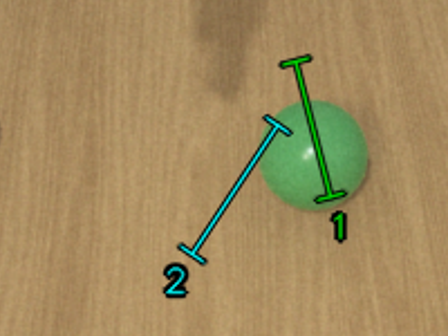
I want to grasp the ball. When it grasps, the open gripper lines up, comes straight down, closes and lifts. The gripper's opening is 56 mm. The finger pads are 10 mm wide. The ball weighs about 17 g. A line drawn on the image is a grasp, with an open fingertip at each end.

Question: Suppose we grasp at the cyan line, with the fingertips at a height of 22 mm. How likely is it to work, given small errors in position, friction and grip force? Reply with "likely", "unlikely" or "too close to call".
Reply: unlikely
